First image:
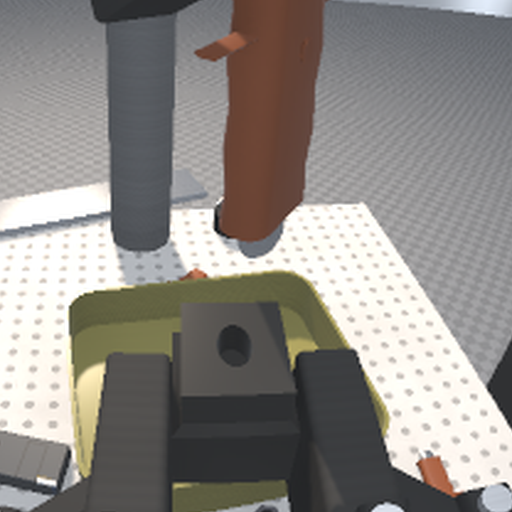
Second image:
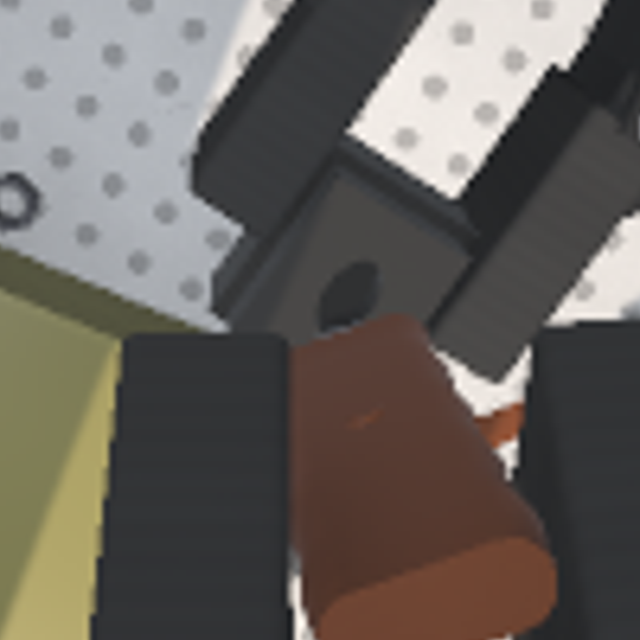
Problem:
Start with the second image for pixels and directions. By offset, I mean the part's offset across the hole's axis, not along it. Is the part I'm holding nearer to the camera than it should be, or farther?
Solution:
It's nearer than it should be.

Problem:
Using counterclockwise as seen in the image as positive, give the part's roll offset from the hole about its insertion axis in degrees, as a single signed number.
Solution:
-37

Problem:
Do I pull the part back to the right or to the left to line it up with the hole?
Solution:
right

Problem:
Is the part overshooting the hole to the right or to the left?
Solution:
left

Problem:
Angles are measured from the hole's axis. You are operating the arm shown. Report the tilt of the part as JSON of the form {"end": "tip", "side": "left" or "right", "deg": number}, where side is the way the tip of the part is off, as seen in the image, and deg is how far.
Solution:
{"end": "tip", "side": "left", "deg": 3}

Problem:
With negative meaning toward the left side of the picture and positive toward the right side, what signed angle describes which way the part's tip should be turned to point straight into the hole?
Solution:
+3°

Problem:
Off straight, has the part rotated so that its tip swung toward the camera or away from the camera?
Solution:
Away from the camera

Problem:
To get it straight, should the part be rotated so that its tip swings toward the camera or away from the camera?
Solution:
Toward the camera

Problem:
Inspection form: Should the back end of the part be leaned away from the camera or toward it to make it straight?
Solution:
The back end should be leaned 3° away from the camera.

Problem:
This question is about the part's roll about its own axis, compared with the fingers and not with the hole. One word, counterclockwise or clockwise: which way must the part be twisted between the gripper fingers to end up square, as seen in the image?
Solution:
clockwise

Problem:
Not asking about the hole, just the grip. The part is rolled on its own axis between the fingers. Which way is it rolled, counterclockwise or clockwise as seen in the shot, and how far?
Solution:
Counterclockwise, 19°

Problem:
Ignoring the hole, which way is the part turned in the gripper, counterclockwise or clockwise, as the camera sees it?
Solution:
It's turned counterclockwise in the gripper.
